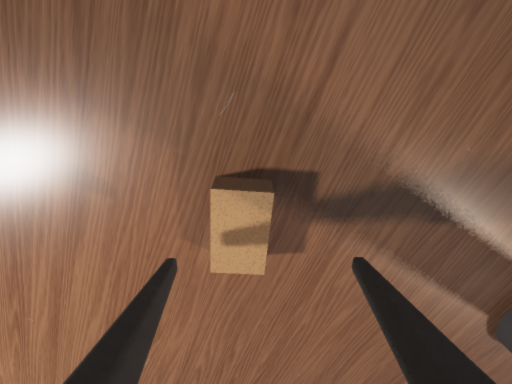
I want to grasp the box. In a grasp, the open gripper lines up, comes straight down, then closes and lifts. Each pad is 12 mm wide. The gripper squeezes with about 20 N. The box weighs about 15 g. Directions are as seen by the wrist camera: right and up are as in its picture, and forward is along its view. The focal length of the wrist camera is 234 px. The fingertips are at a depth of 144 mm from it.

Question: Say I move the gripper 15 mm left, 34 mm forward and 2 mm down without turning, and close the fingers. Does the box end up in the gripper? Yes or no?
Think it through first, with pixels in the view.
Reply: Open fingertips: (172, 253) and (315, 252)
Their height above the table: 12 mm
Way in: clear.
The fingers overlap it by 10 mm from their tips.
Width at the pads: 38 mm
Once gripped, the pads press on it head-on.
Weight: about 15 g
Center of mass: (240, 226), 22 mm horizontally from the middle of where it's gripped
The pads can hold that.
Answer: Yes
